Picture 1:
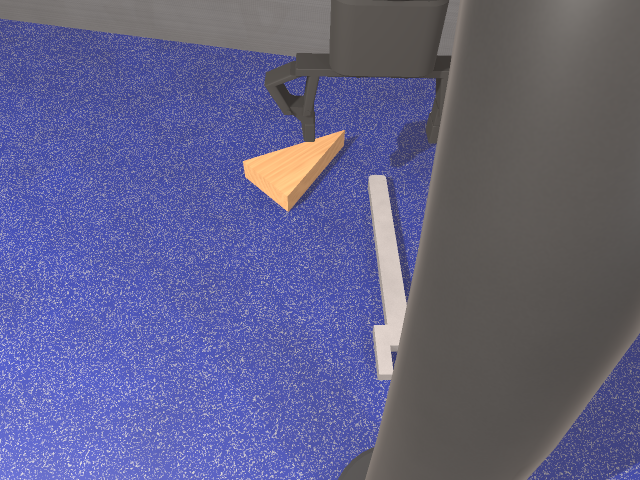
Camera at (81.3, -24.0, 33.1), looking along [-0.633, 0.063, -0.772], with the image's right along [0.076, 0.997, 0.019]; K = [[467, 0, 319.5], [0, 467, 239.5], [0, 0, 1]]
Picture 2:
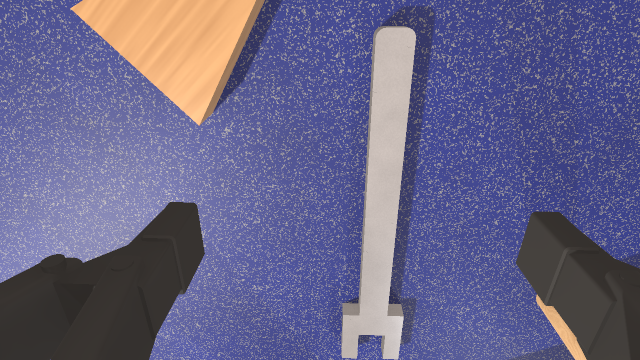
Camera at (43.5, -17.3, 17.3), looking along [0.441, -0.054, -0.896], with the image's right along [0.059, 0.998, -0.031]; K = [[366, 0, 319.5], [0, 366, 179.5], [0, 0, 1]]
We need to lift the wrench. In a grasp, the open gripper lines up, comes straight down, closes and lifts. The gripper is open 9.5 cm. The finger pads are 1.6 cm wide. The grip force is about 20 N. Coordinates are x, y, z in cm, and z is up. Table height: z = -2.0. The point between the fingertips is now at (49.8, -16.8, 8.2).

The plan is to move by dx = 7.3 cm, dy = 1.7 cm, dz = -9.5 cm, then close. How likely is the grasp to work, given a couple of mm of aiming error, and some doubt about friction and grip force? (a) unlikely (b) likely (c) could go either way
b

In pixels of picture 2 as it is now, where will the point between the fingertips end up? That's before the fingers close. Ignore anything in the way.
(379, 242)

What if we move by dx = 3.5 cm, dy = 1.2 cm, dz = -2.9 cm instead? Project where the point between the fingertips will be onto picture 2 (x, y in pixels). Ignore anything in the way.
(385, 263)

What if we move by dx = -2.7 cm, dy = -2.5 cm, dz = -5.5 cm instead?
(287, 102)

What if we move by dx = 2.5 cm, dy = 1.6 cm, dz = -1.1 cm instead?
(403, 273)

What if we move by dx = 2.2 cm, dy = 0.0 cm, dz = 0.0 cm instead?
(361, 291)

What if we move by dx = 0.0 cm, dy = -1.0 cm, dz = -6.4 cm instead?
(328, 153)

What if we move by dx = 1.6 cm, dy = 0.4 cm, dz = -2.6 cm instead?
(366, 229)

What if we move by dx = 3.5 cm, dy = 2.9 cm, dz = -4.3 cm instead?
(420, 241)

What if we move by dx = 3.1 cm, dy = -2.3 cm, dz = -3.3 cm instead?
(301, 250)
